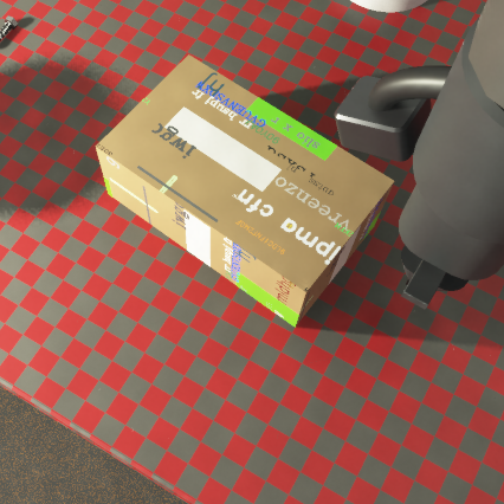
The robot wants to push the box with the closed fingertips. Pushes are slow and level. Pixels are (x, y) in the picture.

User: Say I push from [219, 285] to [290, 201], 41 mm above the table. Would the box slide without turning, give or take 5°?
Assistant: No
